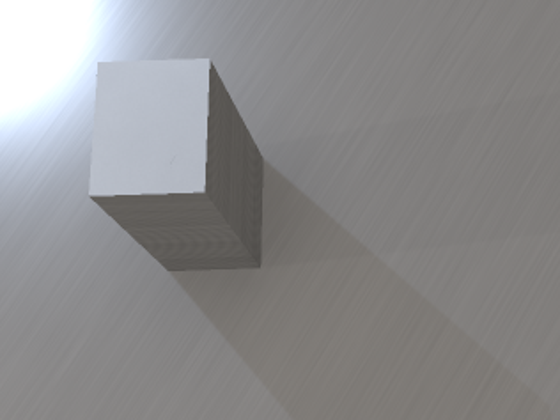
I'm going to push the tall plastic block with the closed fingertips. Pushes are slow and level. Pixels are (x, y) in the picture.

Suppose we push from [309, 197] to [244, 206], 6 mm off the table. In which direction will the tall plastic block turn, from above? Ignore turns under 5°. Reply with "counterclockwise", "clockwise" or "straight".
straight
